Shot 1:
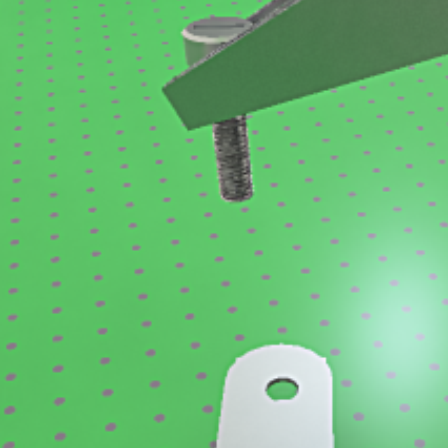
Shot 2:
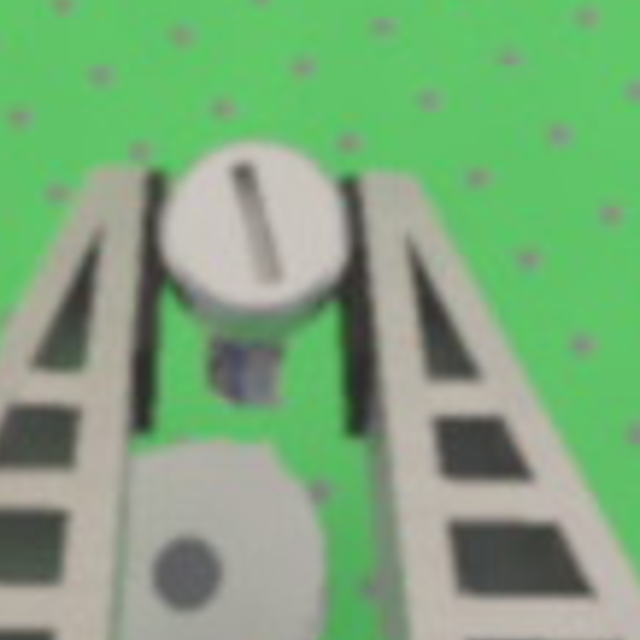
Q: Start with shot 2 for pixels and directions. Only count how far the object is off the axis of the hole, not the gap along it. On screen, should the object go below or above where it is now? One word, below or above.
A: below
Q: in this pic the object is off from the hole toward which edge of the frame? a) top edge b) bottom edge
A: a
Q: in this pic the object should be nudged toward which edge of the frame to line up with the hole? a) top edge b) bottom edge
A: b
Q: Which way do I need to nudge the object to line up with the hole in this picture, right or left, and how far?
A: Left, 9.9 mm
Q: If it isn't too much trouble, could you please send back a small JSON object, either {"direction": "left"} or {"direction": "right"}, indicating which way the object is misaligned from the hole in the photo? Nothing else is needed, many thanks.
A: {"direction": "right"}
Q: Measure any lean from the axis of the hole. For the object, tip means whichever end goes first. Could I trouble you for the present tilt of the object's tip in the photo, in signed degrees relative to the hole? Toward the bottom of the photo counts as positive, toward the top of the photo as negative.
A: +3°
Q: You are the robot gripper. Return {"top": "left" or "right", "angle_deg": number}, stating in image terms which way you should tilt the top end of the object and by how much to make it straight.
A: {"top": "left", "angle_deg": 5}
